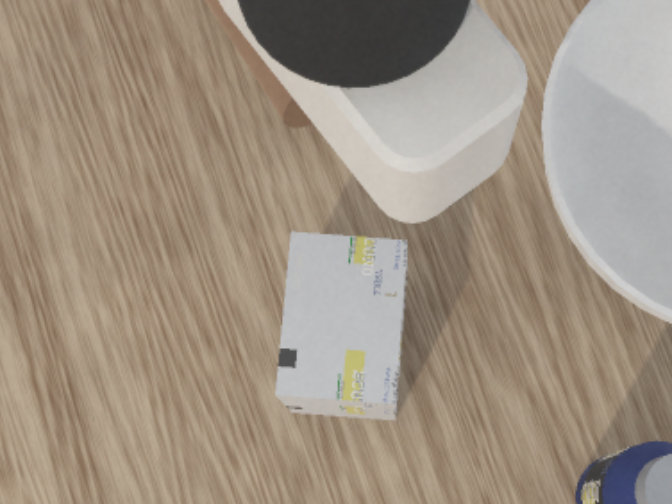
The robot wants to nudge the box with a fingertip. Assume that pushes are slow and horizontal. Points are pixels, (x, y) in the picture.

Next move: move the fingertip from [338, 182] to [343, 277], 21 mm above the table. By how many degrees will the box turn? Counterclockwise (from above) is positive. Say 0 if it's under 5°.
0
